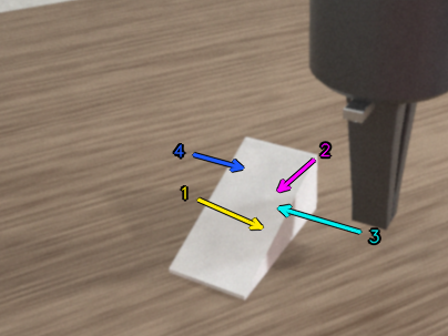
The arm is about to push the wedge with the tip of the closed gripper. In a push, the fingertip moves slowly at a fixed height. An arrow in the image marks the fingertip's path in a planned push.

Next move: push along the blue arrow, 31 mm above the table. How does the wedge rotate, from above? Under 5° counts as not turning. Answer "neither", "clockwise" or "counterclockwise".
clockwise
